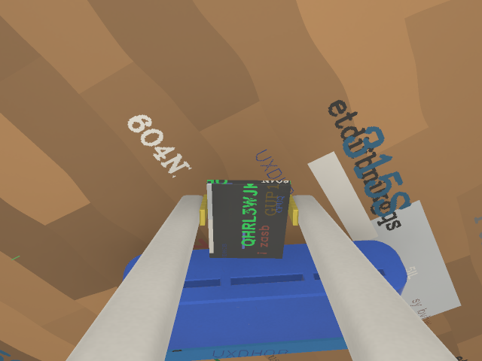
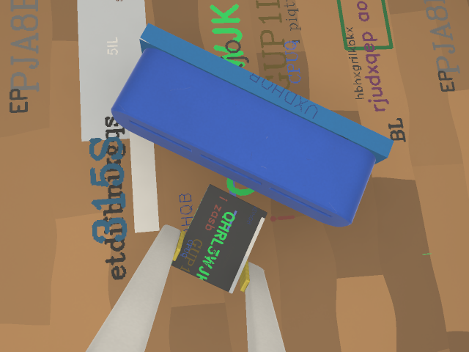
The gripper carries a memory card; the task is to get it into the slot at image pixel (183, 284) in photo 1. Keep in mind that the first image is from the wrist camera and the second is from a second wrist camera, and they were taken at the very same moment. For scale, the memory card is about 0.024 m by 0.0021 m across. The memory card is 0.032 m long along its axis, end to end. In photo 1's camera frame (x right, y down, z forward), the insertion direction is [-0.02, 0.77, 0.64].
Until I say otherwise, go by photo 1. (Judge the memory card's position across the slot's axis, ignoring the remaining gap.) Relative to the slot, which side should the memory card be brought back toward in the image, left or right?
Left

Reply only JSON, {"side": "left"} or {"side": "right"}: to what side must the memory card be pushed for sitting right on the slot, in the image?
{"side": "left"}

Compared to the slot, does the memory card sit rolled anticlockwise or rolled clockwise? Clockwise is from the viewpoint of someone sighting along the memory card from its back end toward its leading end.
clockwise

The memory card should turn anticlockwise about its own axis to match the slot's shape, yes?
yes

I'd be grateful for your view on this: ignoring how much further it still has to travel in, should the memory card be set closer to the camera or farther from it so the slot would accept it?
closer

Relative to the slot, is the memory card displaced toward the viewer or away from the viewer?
Away from the viewer

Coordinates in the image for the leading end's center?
(245, 256)

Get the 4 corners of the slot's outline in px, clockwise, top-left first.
(145, 282), (219, 278), (220, 285), (145, 289)

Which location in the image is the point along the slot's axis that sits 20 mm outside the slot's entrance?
(178, 243)

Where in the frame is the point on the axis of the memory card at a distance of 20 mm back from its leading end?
(247, 212)

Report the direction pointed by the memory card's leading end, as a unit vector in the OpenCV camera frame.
[-0.02, 0.77, 0.64]

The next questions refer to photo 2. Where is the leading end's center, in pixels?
(238, 198)

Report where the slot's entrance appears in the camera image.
(300, 202)

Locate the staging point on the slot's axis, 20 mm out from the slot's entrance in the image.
(279, 252)

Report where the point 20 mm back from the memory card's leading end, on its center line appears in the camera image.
(215, 248)

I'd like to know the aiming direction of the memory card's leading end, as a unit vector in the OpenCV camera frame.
[0.41, -0.88, 0.23]

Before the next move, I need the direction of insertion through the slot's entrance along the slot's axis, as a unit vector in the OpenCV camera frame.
[0.41, -0.88, 0.23]

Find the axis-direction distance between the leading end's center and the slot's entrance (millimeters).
7.8

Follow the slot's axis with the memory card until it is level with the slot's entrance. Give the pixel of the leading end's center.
(246, 179)

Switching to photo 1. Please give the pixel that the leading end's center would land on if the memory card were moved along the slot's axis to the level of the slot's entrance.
(245, 271)
